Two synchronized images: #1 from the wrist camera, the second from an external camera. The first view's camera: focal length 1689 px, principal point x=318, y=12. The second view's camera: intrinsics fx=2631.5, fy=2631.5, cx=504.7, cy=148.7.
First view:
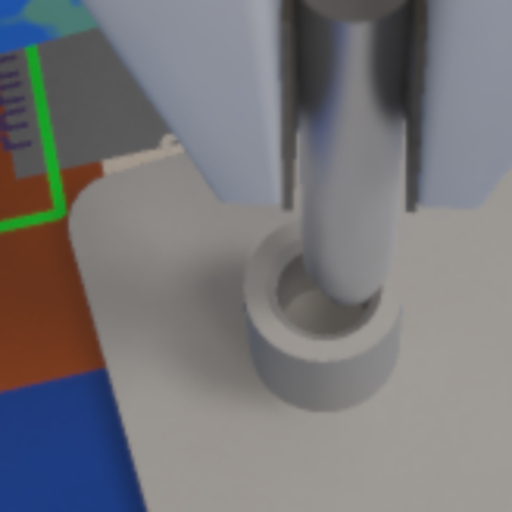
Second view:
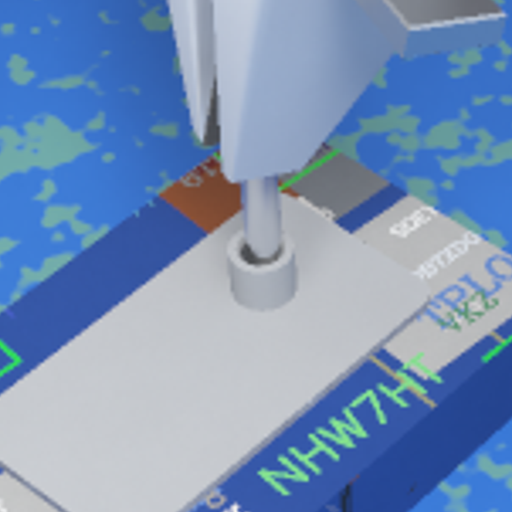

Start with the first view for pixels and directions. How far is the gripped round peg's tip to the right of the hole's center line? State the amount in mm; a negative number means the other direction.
1.8
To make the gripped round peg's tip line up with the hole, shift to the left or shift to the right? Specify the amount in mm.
Left, 1.8 mm
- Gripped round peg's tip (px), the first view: x=348, y=277
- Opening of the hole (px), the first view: x=324, y=286
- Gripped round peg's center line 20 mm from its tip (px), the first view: x=351, y=144
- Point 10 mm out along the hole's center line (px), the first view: x=323, y=225
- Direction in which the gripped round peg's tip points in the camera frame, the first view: [0.01, 0.57, 0.82]
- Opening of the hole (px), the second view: x=260, y=248
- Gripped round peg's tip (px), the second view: x=264, y=248
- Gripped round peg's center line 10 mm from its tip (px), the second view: x=261, y=209
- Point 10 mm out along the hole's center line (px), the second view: x=257, y=209
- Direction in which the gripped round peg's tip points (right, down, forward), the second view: [0.00, 0.72, 0.69]
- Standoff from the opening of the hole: 1.6 mm
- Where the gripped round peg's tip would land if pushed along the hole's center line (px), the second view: x=265, y=254
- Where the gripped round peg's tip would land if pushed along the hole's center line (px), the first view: x=348, y=286
